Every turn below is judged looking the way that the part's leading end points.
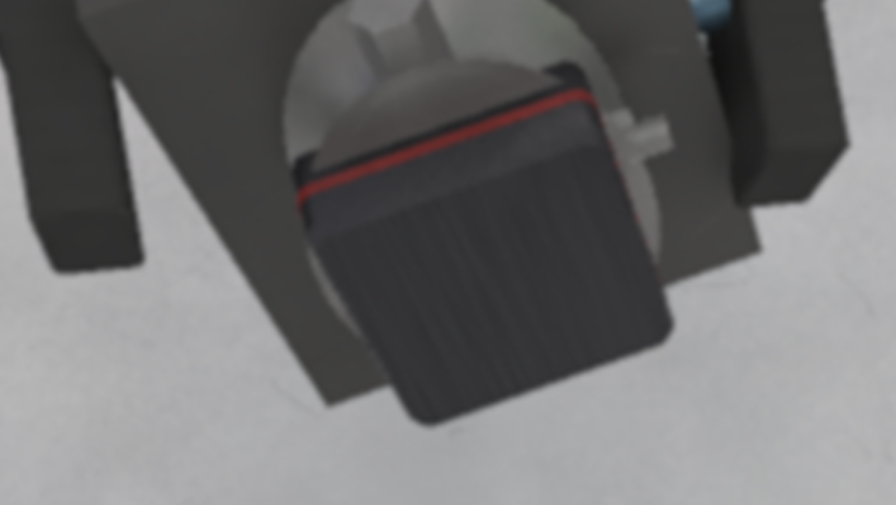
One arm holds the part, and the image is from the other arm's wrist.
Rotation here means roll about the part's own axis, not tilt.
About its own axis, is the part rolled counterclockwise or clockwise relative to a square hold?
Clockwise

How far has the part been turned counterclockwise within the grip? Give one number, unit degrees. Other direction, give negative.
-18
